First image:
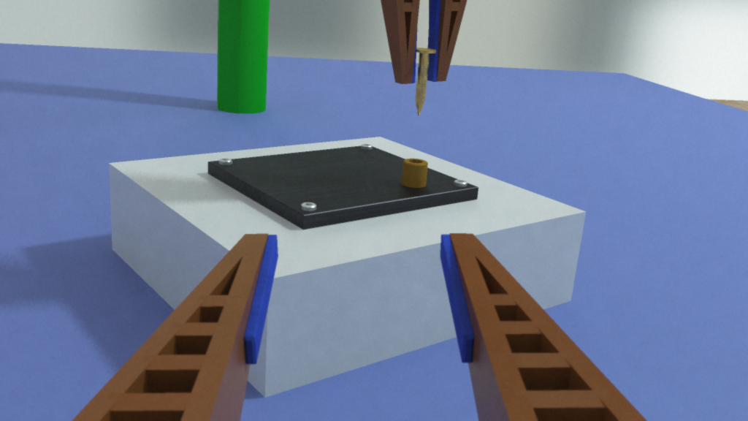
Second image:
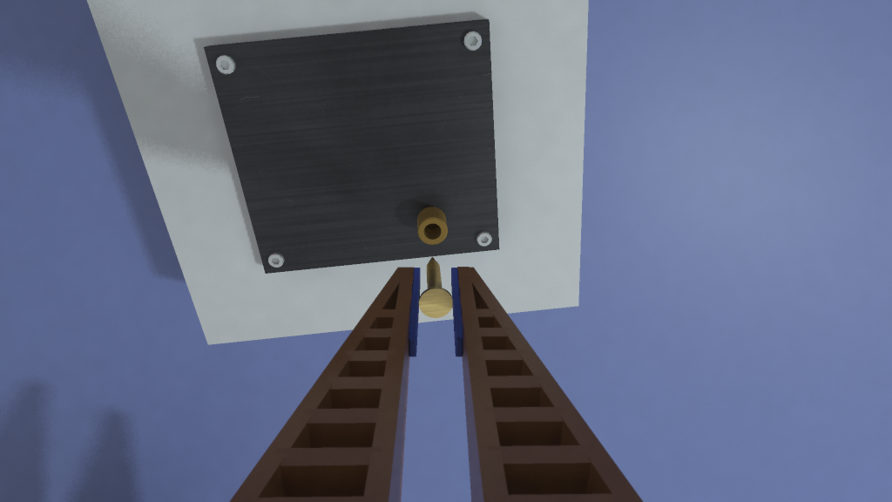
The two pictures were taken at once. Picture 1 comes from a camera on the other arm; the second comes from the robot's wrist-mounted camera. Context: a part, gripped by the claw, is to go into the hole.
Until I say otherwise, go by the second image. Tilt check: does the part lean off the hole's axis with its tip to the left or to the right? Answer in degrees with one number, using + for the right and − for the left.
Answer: 0
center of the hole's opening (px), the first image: (415, 161)
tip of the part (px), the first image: (418, 115)
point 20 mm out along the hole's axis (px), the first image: (420, 113)
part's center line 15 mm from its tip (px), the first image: (422, 78)
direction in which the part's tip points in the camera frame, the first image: [-0.07, 0.95, 0.31]
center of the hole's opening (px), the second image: (432, 231)
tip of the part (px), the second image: (432, 258)
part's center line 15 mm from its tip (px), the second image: (434, 282)
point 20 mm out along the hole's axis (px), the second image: (435, 258)
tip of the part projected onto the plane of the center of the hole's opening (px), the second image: (430, 232)
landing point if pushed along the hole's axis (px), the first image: (414, 161)
